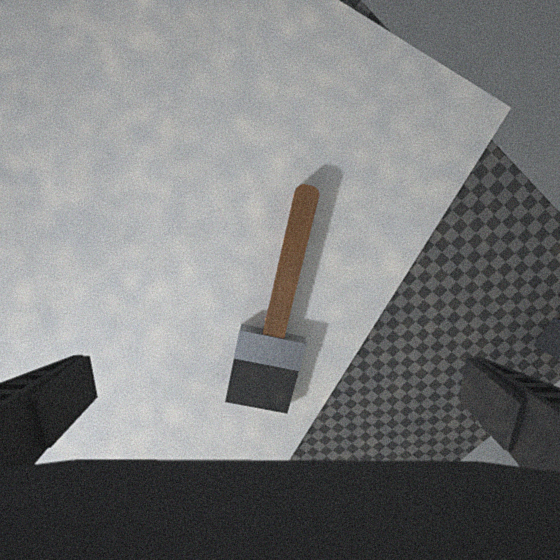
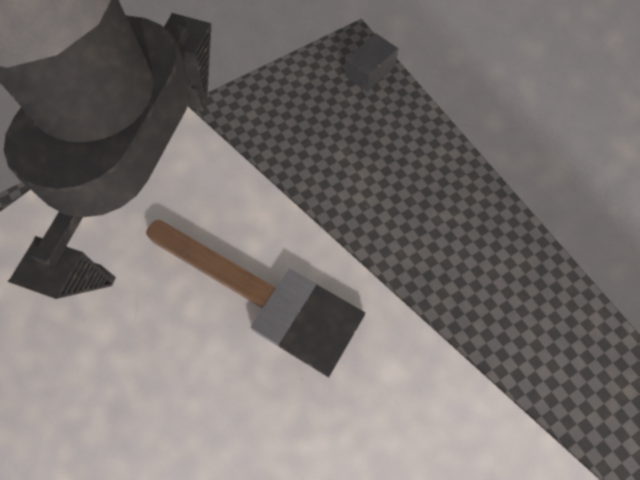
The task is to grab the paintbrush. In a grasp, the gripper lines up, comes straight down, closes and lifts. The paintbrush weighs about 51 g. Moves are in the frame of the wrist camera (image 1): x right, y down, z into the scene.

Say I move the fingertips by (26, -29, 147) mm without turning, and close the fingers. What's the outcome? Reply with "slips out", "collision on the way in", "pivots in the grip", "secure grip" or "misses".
secure grip

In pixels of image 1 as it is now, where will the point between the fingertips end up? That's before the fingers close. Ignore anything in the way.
(311, 280)
